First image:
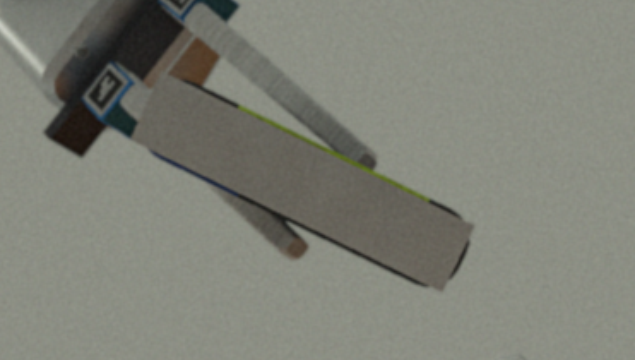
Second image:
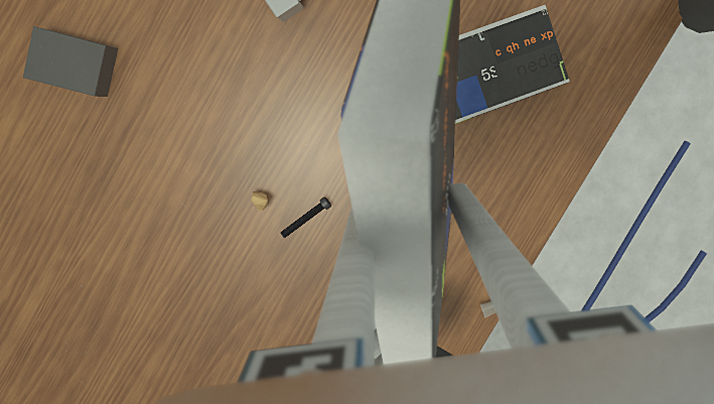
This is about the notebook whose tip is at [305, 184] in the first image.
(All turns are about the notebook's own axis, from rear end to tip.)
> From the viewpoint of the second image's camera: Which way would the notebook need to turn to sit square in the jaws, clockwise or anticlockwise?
Anticlockwise
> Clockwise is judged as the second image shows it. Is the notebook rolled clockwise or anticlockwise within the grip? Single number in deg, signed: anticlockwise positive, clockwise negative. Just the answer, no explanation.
-14
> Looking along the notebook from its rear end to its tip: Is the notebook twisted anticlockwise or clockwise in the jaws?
Clockwise
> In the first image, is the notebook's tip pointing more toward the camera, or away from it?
Toward
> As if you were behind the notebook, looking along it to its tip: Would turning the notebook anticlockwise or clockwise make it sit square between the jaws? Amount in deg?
Anticlockwise, 14°
